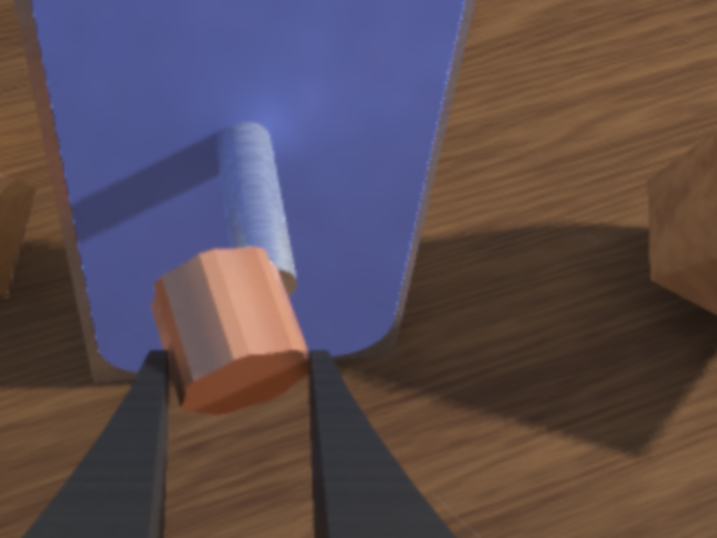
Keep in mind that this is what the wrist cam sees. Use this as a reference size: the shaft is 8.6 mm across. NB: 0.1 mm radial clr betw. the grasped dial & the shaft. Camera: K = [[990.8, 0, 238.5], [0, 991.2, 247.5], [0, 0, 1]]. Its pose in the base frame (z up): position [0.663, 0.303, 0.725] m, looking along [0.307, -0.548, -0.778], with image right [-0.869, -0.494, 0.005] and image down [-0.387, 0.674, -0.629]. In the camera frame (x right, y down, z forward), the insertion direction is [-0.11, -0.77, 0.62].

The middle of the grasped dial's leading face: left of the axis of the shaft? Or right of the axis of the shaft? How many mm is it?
7.1 mm left
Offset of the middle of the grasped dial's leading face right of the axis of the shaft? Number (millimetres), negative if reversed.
-7.1
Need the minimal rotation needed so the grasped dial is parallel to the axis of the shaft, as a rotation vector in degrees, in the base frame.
[7, 5, -11]
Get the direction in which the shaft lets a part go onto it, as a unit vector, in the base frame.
[0.59, -0.81, 0.00]
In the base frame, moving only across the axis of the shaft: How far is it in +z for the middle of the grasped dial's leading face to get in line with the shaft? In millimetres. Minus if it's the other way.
-6.9
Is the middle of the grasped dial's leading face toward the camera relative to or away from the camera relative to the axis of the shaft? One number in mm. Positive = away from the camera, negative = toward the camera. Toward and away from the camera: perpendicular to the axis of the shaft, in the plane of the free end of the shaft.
-7.6
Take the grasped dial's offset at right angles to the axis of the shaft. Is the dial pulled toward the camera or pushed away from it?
pulled
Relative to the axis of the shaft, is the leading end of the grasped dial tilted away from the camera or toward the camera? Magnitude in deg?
10° toward
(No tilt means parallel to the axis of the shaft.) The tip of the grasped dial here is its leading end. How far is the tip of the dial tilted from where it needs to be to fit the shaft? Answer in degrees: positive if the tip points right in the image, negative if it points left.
-10°
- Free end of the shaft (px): (266, 287)
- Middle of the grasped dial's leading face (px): (212, 281)
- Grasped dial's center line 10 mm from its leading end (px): (235, 348)
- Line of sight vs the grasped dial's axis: 63°
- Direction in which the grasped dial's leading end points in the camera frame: [-0.30, -0.83, 0.48]
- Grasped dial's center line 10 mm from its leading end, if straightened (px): (220, 345)
